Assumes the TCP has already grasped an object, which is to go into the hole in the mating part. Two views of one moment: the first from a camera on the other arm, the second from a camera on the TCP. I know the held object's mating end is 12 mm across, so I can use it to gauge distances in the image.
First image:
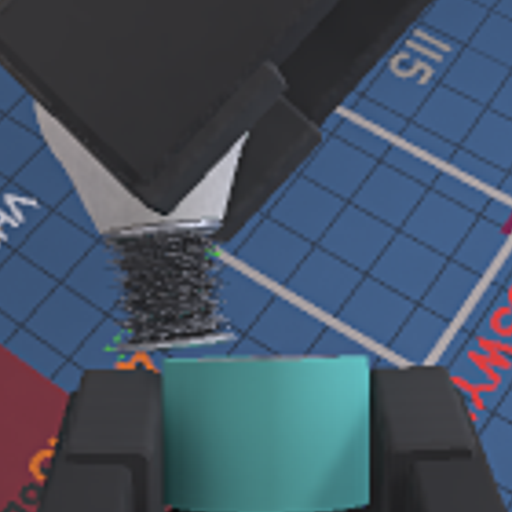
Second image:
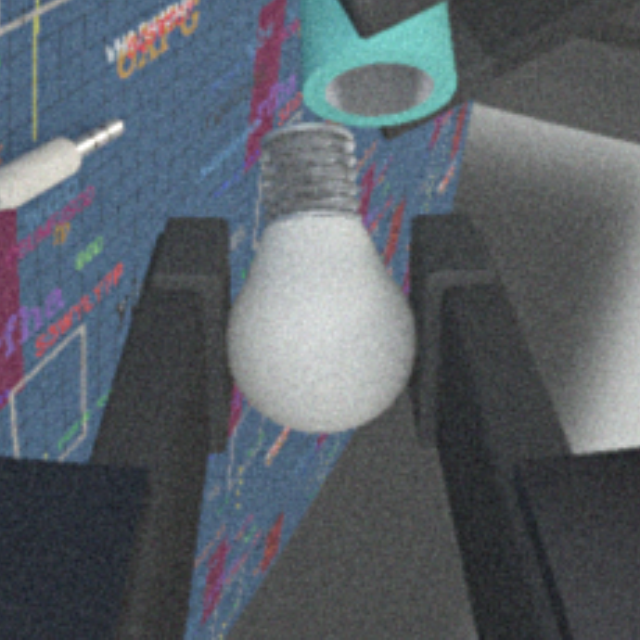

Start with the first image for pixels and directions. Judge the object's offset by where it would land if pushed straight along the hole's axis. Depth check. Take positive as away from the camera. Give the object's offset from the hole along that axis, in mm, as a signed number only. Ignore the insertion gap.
+10.3
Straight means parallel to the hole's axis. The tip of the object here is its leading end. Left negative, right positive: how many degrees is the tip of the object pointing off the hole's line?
7.0°
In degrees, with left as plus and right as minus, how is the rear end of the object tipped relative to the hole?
+7.0°
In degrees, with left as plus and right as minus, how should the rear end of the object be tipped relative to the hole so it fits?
-7.0°
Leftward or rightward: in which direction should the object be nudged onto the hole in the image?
Rightward
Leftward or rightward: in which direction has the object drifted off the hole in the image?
Leftward
